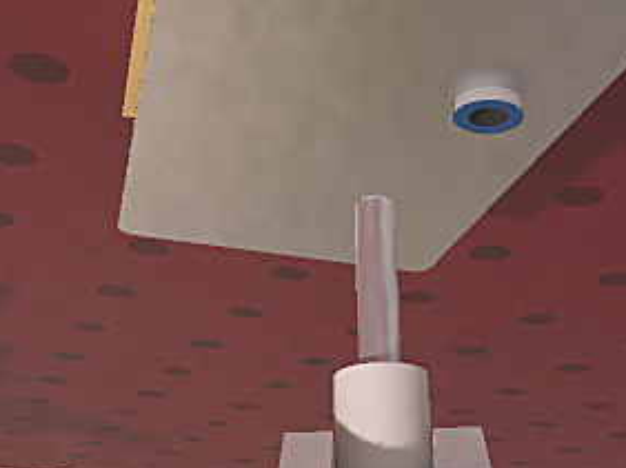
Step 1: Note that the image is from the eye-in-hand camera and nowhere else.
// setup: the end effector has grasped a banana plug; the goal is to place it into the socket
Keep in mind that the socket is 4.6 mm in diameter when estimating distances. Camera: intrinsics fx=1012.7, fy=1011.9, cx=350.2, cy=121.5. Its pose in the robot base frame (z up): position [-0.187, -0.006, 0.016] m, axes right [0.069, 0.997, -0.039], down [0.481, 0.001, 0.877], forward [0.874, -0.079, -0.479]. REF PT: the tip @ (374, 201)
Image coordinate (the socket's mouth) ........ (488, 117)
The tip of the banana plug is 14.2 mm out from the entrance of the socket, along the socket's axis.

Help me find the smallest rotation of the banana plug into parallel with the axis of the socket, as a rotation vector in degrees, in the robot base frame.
[4, 1, 0]

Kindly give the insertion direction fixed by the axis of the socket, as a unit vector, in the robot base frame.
[0.00, 0.00, -1.00]

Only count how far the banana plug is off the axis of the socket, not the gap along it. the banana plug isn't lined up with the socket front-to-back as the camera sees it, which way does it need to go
back, away from the camera

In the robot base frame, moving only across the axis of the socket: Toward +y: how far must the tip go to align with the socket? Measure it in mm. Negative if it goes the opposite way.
+12

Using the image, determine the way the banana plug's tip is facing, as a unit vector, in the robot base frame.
[0.02, -0.06, -1.00]

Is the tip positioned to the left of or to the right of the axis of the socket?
Left

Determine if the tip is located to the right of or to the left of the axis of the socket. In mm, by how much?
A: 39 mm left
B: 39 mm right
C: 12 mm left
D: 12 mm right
C

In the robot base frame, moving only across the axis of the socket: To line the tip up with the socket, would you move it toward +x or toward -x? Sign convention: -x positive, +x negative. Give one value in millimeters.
-8

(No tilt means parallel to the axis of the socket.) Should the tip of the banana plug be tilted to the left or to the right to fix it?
The tip should be tilted to the right.

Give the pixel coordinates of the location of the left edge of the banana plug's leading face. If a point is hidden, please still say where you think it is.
(360, 201)

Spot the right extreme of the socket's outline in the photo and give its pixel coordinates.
(508, 117)

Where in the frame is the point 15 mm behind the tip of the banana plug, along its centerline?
(379, 344)

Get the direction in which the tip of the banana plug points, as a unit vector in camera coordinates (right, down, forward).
[-0.02, -0.87, 0.50]

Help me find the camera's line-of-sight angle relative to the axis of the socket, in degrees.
61

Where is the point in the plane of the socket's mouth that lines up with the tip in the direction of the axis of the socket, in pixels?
(377, 82)

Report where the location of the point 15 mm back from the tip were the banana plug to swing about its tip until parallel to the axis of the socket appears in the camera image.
(369, 345)

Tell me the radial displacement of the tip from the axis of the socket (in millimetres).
15
